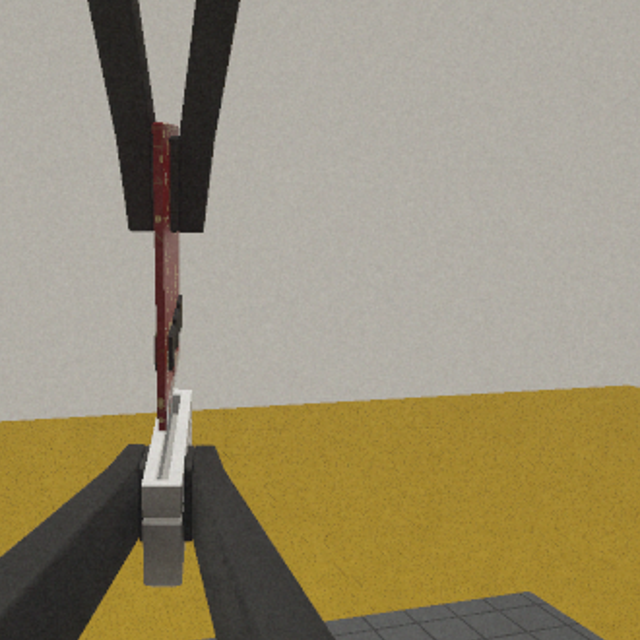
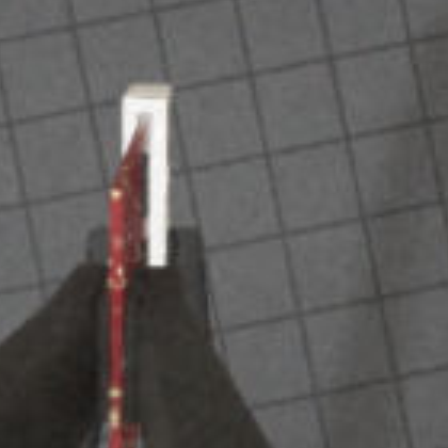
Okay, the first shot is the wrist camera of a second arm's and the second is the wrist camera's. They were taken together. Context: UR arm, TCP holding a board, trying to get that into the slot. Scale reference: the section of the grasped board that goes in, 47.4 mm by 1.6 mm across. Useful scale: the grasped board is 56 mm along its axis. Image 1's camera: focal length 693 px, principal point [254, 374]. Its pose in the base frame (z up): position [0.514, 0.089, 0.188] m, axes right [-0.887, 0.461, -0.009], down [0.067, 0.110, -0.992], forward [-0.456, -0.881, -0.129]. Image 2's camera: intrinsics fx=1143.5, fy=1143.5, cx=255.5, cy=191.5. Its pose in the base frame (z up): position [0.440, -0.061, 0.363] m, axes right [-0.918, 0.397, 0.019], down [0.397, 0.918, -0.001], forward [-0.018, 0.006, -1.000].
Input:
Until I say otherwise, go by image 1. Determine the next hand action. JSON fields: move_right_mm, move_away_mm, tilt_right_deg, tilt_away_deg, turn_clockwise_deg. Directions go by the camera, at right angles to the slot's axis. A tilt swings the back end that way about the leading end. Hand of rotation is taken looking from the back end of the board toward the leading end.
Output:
{"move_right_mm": 0.0, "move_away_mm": 0.0, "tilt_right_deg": 0, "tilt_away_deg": 0, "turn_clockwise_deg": 0}
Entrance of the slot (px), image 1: [170, 429]
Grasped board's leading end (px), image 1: [170, 389]
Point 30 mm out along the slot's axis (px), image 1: [169, 301]
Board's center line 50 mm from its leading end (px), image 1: [167, 155]
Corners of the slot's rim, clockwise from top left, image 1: [172, 392], [181, 392], [168, 479], [156, 479]
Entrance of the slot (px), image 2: [143, 244]
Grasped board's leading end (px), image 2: [140, 258]
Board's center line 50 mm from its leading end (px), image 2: [119, 358]
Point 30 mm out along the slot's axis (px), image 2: [133, 292]
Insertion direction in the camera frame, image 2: [-0.04, -0.20, 0.98]
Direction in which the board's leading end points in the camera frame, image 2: [-0.04, -0.20, 0.98]
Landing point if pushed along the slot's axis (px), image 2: [143, 244]
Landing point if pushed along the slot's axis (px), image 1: [170, 429]
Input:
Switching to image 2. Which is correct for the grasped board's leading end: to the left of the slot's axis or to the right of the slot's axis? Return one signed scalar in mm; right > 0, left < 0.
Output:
0.0
